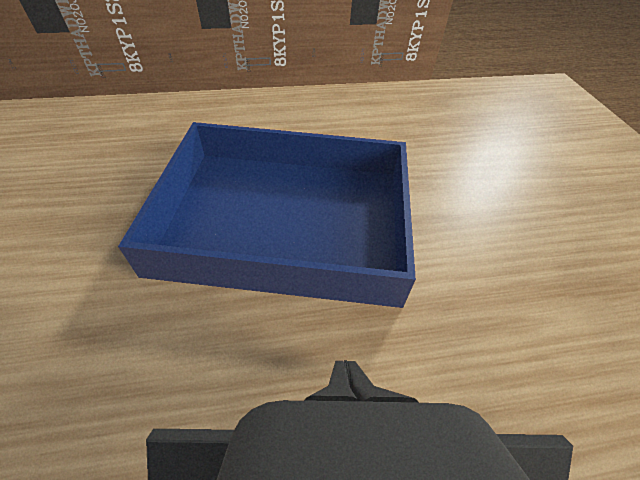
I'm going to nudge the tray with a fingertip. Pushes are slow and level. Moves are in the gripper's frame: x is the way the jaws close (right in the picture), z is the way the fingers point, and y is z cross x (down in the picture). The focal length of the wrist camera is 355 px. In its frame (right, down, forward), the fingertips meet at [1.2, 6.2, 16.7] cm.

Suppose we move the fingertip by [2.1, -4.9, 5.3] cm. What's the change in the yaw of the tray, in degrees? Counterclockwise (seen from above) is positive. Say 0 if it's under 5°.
15

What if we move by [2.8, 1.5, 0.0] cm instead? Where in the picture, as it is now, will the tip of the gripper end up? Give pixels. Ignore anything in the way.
[401, 402]
